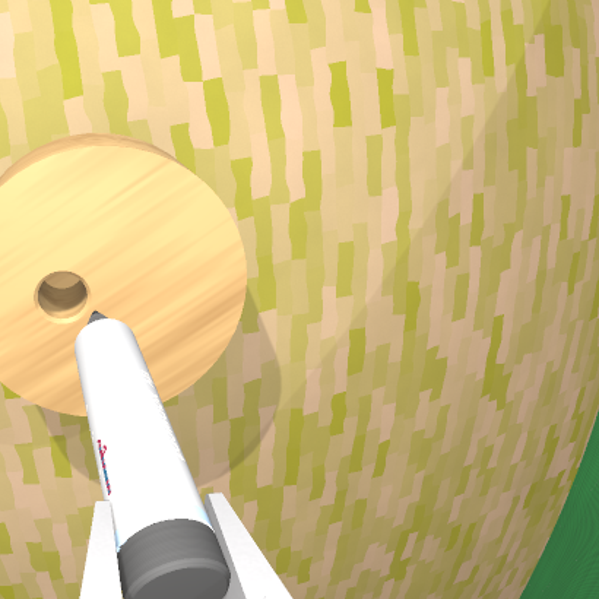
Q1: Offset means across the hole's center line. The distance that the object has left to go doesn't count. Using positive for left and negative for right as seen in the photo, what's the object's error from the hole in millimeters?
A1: -11 mm
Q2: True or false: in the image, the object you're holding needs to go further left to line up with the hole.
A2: True
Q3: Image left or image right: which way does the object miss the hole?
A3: Image right
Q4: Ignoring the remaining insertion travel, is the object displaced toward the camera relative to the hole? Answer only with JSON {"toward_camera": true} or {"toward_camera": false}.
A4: {"toward_camera": true}
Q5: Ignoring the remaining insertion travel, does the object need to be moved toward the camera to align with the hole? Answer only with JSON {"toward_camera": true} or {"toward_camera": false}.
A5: {"toward_camera": false}
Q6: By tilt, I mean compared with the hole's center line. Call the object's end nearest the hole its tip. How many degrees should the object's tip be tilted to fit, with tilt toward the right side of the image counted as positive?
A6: 4°
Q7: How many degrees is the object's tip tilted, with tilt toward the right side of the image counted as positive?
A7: -4°
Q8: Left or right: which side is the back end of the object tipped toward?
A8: Right
